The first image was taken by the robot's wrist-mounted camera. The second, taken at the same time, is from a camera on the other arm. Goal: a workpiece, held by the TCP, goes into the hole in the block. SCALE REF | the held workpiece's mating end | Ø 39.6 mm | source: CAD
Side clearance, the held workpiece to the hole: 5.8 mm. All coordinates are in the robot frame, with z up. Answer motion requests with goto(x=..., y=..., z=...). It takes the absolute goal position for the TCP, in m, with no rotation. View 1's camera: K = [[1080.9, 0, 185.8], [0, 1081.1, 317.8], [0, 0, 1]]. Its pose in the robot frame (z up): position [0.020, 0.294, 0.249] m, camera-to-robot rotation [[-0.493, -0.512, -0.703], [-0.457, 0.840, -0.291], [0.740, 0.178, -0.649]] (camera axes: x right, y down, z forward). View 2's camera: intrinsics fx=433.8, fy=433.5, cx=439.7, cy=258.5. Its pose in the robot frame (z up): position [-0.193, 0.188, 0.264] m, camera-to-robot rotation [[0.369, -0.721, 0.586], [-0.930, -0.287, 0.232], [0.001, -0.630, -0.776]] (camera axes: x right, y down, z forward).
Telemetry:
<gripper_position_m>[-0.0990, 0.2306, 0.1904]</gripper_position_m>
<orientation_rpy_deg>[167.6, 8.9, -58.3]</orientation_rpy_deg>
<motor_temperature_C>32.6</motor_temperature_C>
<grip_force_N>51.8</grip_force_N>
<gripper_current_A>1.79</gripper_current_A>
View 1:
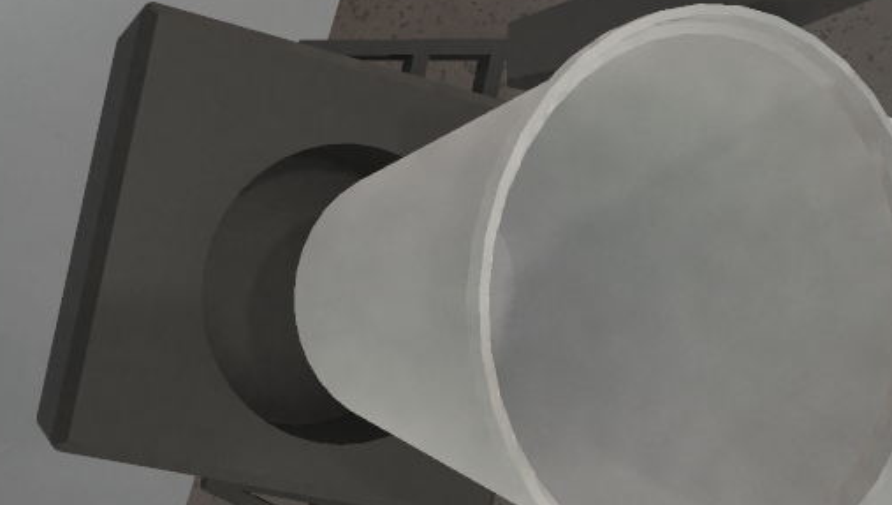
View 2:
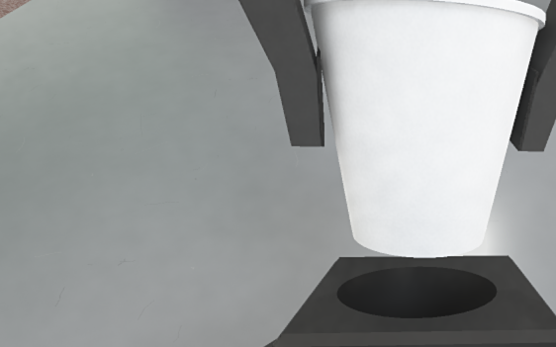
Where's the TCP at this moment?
[-0.0990, 0.2306, 0.1904]
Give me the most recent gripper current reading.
1.79 A
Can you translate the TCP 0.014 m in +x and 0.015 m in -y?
goto(x=-0.0850, y=0.2156, z=0.1904)
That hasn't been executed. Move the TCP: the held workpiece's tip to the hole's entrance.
goto(x=-0.1072, y=0.2281, z=0.1738)
